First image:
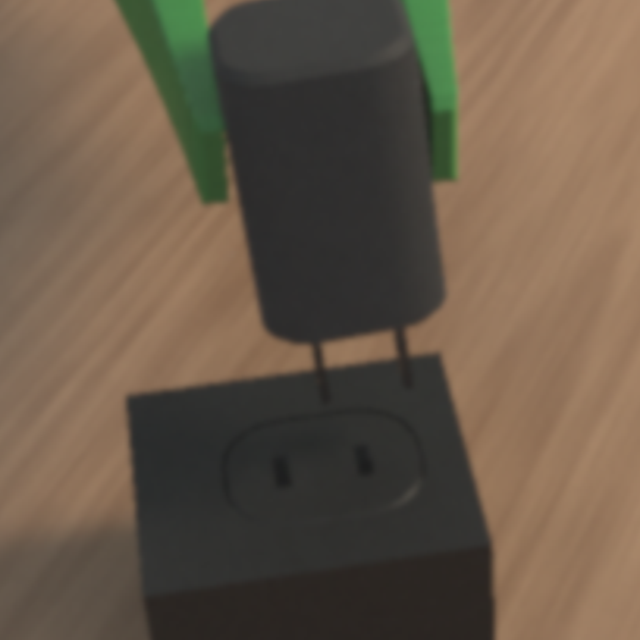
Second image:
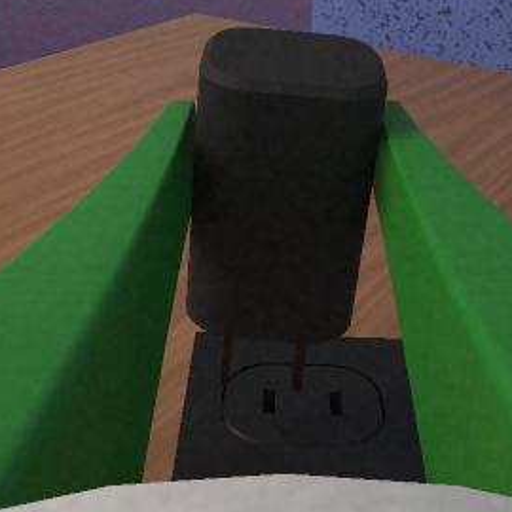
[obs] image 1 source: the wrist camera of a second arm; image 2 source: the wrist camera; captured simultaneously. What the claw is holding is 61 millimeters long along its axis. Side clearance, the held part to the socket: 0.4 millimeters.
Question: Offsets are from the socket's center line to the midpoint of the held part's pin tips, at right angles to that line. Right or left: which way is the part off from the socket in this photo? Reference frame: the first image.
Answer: It's off to the right.

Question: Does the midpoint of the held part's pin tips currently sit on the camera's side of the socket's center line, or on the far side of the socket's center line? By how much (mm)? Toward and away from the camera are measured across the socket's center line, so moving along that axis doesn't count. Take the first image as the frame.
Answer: Far side, 6.5 mm

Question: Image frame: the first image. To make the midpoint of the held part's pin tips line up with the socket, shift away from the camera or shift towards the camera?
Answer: Towards

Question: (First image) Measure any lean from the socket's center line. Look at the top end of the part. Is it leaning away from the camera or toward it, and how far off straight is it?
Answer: Away from the camera, 4 degrees

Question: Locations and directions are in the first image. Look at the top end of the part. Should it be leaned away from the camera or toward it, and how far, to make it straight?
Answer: Toward the camera, 4 degrees

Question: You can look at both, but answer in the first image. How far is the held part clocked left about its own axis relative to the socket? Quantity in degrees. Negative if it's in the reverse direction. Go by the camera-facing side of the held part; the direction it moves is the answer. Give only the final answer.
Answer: 0
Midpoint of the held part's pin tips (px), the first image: x=365, y=385
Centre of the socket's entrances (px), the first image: x=322, y=465
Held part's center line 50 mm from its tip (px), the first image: x=319, y=98
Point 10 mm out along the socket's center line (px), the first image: x=318, y=416
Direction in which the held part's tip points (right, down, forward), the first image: [0.09, 0.80, 0.59]
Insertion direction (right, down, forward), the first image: [0.02, 0.77, 0.64]
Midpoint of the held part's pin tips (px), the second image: x=260, y=377
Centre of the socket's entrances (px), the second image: x=302, y=402
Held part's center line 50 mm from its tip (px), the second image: x=287, y=123
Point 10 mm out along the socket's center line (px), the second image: x=305, y=357
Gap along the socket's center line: 9.7 mm
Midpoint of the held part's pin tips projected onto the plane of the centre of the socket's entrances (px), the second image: x=259, y=421
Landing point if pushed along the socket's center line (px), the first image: x=369, y=433
